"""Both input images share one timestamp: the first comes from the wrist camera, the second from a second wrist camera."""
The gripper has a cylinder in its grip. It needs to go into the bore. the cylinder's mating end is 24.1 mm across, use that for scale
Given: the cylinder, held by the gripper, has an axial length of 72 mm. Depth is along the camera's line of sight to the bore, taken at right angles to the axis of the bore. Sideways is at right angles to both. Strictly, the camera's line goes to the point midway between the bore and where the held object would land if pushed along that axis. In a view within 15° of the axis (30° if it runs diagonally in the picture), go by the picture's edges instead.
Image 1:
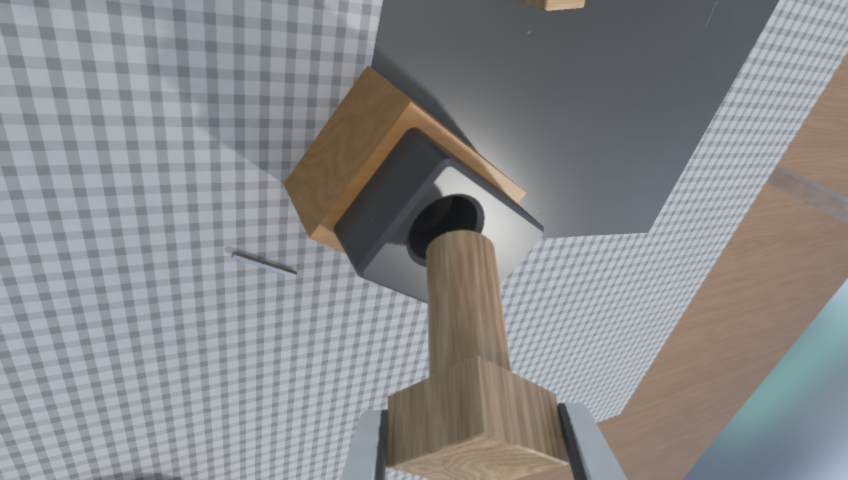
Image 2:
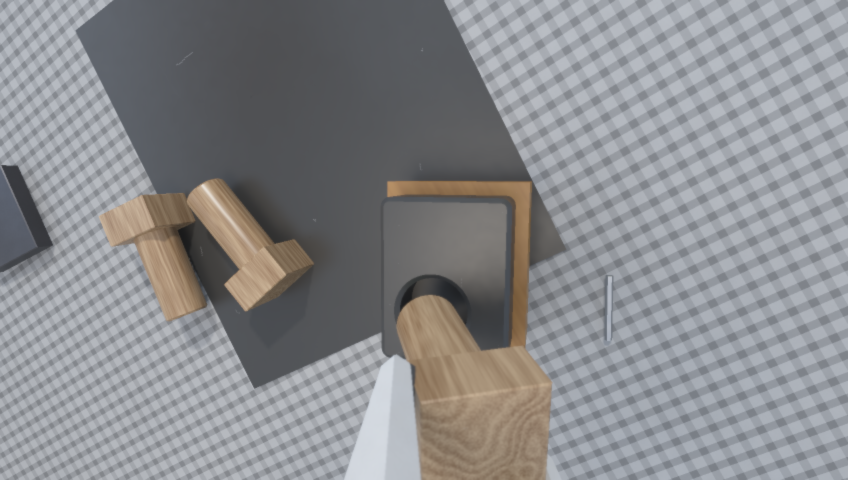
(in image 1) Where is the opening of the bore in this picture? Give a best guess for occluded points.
[446, 232]
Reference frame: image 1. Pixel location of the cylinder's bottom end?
[460, 250]
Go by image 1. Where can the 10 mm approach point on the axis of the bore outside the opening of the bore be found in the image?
[459, 247]
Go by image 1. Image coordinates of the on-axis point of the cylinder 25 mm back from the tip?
[464, 310]
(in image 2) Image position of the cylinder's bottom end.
[426, 322]
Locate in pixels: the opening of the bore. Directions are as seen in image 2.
[432, 313]
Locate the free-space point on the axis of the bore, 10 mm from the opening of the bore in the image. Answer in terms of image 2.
[426, 320]
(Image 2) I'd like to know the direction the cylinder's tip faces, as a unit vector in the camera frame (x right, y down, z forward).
[-0.21, -0.29, 0.94]
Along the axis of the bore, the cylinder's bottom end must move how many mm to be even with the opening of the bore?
11.6 mm
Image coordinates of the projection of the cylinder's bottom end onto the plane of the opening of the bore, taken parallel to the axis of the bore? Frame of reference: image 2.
[433, 314]
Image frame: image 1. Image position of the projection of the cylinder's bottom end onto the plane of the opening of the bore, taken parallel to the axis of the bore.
[445, 232]
